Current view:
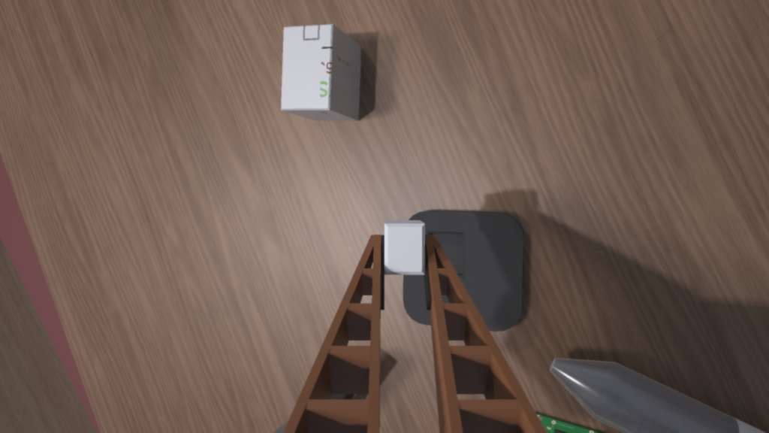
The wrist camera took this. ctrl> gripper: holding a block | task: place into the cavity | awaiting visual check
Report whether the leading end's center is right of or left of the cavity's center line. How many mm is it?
Left, 1 mm

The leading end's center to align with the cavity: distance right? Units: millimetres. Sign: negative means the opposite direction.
1

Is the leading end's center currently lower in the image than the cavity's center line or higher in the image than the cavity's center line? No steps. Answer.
Higher

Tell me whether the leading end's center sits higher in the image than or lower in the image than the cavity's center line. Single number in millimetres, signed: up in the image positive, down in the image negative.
11

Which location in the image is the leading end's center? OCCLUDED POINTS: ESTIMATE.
(402, 242)

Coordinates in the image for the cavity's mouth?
(445, 254)

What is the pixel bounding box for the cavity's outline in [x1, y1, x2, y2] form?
[428, 233, 463, 275]

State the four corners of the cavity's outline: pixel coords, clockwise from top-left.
(429, 233), (463, 234), (462, 275), (428, 273)

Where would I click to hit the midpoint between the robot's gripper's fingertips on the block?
(402, 240)

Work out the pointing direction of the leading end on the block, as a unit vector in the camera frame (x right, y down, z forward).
[0.00, -0.04, 1.00]

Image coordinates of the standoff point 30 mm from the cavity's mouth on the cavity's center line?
(430, 263)

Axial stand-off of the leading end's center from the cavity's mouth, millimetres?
Unclear when looking along the axis: probably 62 to 86 mm. A side view would help.

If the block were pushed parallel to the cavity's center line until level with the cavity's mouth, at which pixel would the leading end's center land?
(444, 228)

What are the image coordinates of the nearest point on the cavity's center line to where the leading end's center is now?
(404, 278)
